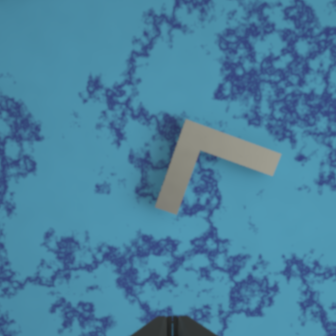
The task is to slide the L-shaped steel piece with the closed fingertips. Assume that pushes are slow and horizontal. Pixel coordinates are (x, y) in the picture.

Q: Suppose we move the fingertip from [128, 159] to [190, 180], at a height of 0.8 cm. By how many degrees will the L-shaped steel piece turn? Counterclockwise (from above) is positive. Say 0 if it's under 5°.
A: 24
